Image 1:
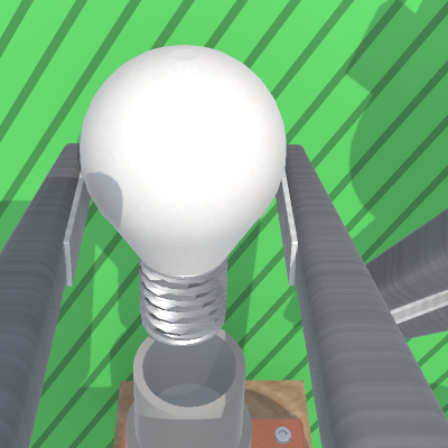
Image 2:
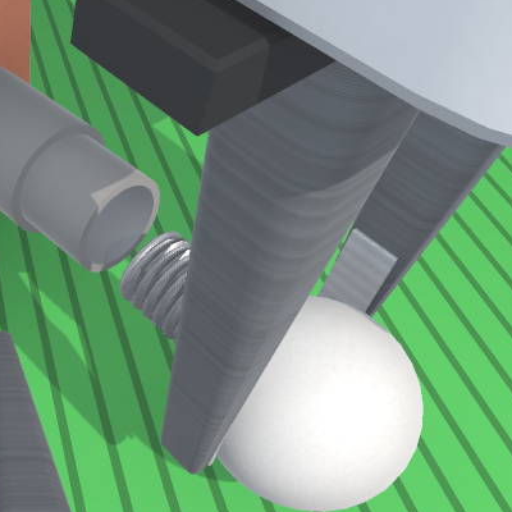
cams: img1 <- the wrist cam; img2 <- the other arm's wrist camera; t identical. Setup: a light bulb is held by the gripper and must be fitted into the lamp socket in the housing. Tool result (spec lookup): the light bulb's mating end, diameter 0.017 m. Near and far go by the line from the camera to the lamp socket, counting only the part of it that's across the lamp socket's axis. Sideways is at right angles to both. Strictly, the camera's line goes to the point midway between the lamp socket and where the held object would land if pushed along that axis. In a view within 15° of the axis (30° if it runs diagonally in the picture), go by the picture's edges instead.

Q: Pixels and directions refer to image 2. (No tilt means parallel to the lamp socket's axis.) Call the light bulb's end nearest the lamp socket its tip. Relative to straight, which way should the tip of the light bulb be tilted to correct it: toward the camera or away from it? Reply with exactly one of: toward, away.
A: away
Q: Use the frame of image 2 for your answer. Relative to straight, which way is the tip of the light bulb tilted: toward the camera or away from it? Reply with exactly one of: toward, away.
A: toward
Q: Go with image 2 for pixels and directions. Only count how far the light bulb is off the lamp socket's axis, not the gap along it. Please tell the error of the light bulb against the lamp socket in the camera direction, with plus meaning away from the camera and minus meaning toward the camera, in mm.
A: +5.1 mm
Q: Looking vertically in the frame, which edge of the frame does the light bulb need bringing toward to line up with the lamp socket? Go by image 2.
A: The top edge
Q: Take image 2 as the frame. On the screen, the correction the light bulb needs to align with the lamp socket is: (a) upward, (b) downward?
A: (a) upward
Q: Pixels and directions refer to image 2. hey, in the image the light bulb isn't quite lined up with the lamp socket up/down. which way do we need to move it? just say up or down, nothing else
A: up
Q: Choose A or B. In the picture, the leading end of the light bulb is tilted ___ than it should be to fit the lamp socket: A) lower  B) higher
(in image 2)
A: B
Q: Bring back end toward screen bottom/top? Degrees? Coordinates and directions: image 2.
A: Toward screen top, 3°
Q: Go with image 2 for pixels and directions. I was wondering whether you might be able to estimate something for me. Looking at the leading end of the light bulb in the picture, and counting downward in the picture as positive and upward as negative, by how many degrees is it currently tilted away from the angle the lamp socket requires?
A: -3°
